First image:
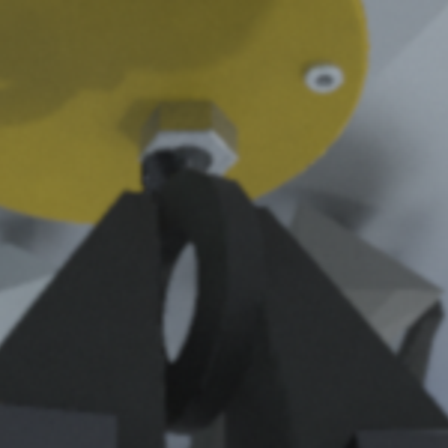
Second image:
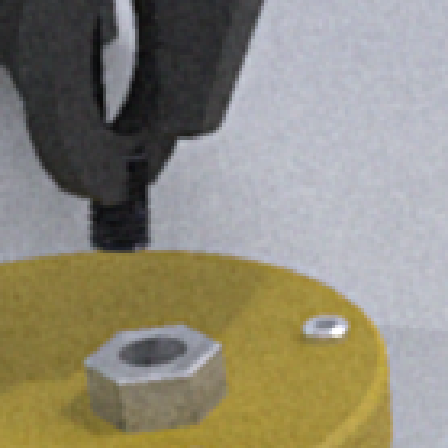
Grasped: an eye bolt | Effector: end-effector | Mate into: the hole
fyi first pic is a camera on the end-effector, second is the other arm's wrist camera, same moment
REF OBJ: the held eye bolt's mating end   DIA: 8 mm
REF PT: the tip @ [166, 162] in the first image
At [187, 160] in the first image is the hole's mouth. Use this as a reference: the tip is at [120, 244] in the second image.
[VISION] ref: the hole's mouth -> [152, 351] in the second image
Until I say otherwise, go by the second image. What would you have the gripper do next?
Tilt the eye bolt's back end 6° to the left, pivoting on its tip. Shift the eye bolt 2.0 mm to the right and 12.1 mm nearer to the camera. Then guide it straight in.

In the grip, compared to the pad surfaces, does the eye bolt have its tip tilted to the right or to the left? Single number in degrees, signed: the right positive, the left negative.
-5
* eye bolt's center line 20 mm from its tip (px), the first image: [176, 278]
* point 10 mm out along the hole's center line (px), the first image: [187, 210]
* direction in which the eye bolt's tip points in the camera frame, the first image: [-0.09, -0.83, 0.55]
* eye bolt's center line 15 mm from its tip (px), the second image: [116, 124]
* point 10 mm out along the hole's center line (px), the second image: [141, 274]
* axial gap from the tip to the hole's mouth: 9.5 mm
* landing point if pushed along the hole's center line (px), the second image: [130, 315]
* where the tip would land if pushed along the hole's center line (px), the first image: [167, 114]

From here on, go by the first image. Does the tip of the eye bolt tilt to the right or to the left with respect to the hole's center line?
left
